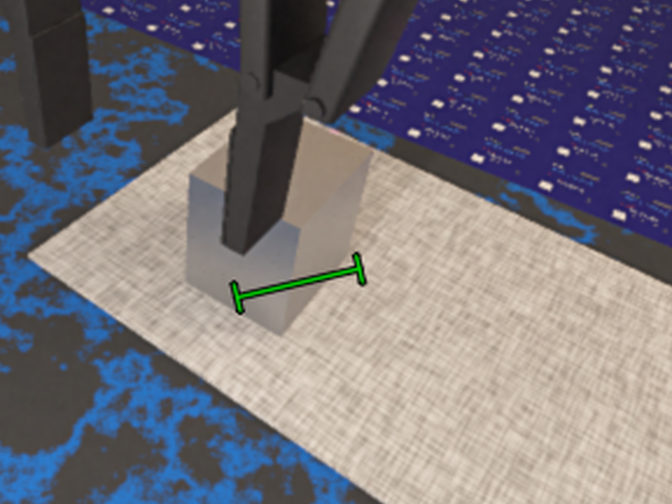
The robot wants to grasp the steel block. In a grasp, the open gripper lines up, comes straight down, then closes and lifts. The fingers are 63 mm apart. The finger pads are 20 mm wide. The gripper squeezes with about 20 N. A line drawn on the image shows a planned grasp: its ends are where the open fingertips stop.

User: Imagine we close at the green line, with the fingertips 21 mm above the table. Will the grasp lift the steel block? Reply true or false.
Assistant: false
